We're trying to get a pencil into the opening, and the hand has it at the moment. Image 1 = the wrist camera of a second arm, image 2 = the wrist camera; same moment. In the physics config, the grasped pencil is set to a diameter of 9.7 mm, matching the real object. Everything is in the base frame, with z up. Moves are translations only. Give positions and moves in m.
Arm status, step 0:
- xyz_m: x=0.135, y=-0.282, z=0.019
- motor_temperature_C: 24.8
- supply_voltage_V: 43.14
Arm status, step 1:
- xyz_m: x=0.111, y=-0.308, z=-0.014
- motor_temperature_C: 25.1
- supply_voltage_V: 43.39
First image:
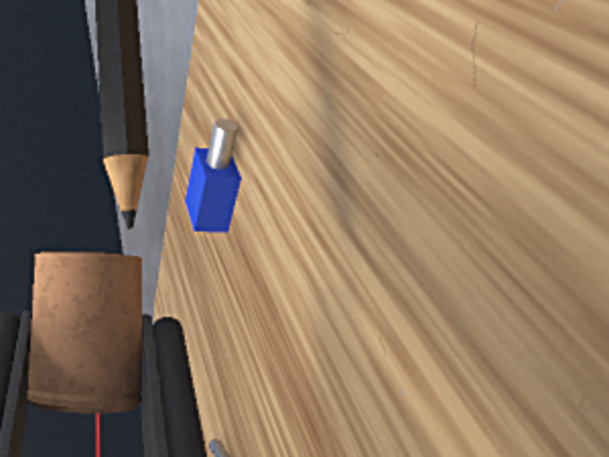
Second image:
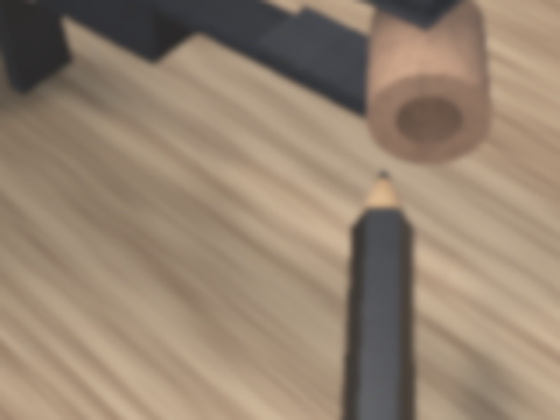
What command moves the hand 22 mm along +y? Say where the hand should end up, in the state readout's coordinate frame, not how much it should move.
x=0.111, y=-0.286, z=-0.014

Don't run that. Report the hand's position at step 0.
x=0.135, y=-0.282, z=0.019

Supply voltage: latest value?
43.39 V
